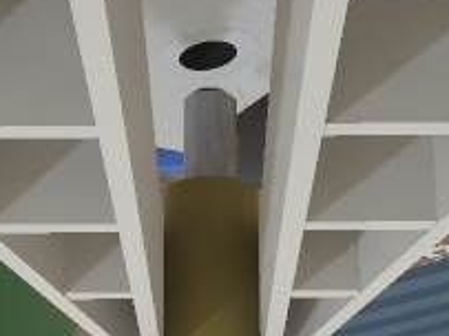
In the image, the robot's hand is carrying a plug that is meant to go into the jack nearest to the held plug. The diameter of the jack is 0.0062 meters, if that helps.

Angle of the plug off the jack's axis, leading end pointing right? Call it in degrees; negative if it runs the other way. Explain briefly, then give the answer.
Leading end at (210, 95)
20 mm back along its center line: (211, 278)
If it were straight, that would be at (240, 276)
The difference has a component of 28.4 px left
At about 10.05 px/mm, that's 28.4 / 10.05 = 2.8 mm
Its tail end leans asin(2.8 / 20) = 8° that way, so its leading end points right
Answer: 8
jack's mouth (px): (207, 55)
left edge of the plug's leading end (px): (191, 96)
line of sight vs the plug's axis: 63°
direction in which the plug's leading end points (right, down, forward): [-0.01, -0.96, 0.26]
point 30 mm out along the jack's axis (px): (252, 324)
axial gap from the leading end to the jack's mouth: 5.1 mm
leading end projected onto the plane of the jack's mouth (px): (202, 51)
